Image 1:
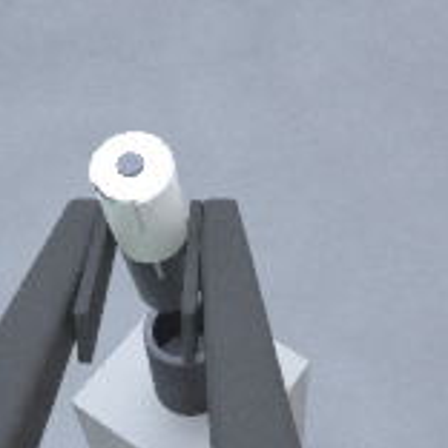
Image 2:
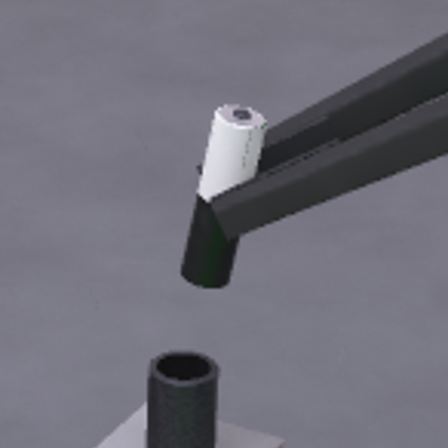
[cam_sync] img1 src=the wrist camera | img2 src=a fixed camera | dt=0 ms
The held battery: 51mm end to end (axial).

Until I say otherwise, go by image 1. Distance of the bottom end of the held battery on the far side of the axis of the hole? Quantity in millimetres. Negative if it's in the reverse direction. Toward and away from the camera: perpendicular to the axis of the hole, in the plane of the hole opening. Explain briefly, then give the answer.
Image 1: tip at (169, 281), hole at (184, 328)
Image 2: tip at (204, 277), hole at (183, 366)
Let g be the gap along the axis, d the offset away from image 1's camera, and s the offset to the right in image 1
s ≈ -1.8 mm
In image 1 it looks 10.4 mm out along the axis: 0.5 g + 0.87 d + 0.01 s = 10.4
In image 2 it looks 25.5 mm out along the axis: 0.88 g - 0.15 d + 0.45 s = 25.5
Solving: g = 29.1 mm, d = -4.7 mm
Answer: -4.7
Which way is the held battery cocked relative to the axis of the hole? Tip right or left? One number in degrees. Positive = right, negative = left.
+4
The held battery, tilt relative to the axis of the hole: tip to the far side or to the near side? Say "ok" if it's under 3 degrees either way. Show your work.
If it were straight, the held battery would be seen about 33° from end-on
It's seen about 24° from end-on
Its tail end leans 33 - 24 = 9° to the near side, so its tip points to the far side
Answer: Far side
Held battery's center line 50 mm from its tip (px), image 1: (131, 166)
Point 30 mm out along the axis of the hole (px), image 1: (174, 261)
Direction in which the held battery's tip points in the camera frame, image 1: [0.07, 0.47, 0.88]
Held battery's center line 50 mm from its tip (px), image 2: (241, 116)
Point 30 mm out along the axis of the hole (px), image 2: (187, 273)
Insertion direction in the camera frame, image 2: [-0.02, 0.86, 0.51]
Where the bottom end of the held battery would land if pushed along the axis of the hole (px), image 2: (200, 367)
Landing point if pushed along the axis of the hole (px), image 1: (179, 345)
